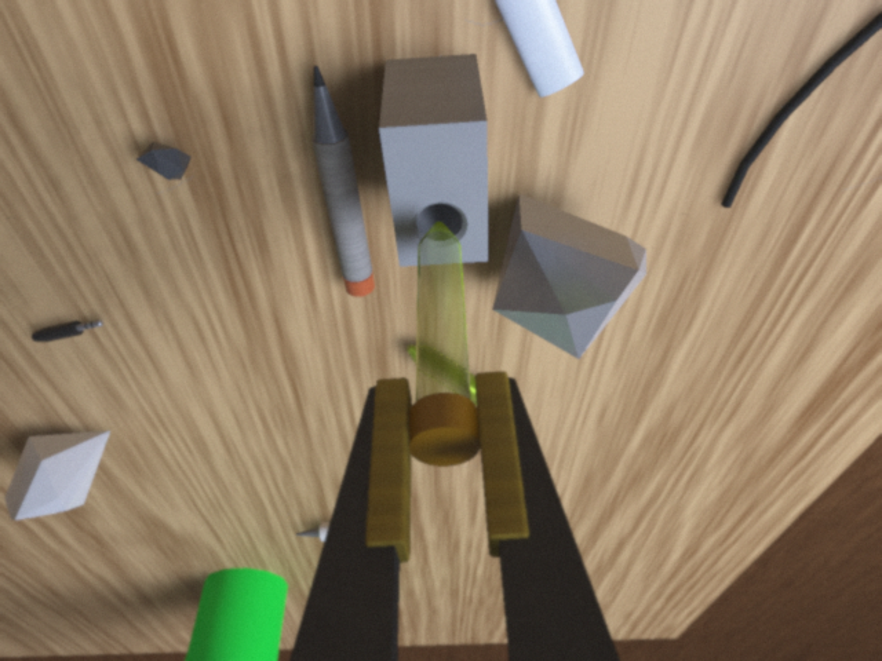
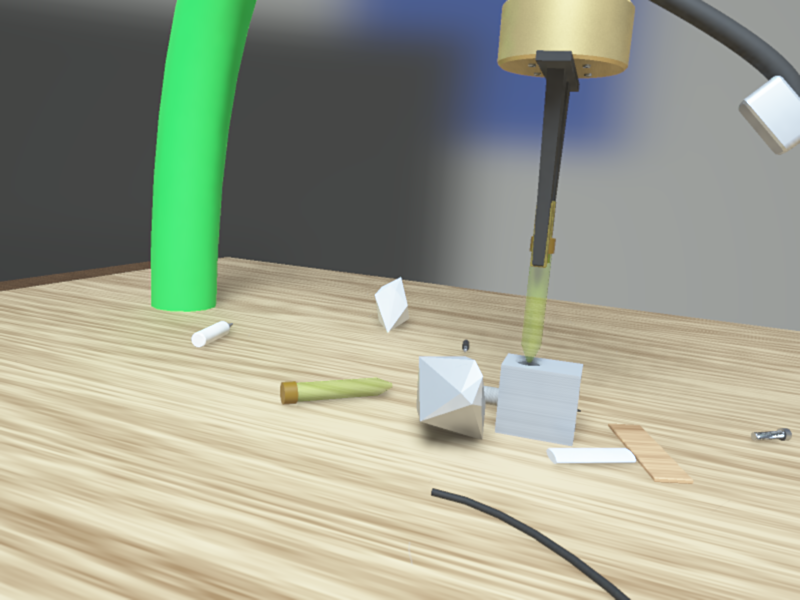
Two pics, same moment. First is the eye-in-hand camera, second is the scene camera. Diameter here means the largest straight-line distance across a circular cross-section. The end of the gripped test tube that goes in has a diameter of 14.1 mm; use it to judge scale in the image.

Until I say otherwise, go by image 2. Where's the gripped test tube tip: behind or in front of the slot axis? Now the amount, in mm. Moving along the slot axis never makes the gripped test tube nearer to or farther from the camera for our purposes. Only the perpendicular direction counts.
behind, 0.3 mm

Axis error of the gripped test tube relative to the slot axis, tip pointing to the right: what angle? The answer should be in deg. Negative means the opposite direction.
-0.5
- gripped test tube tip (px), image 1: [438, 225]
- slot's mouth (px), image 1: [439, 225]
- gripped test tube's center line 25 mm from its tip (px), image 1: [440, 273]
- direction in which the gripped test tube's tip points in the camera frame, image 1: [-0.02, -0.72, 0.69]
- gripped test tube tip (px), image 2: [529, 361]
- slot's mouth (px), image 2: [529, 362]
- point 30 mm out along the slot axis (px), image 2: [533, 321]
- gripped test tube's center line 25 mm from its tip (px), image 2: [533, 327]
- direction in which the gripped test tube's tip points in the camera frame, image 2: [-0.08, 0.98, 0.19]
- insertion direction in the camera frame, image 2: [-0.07, 0.98, 0.19]
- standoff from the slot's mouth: 0.2 mm
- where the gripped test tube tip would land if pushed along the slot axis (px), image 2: [529, 362]
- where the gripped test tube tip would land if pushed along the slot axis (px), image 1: [438, 225]
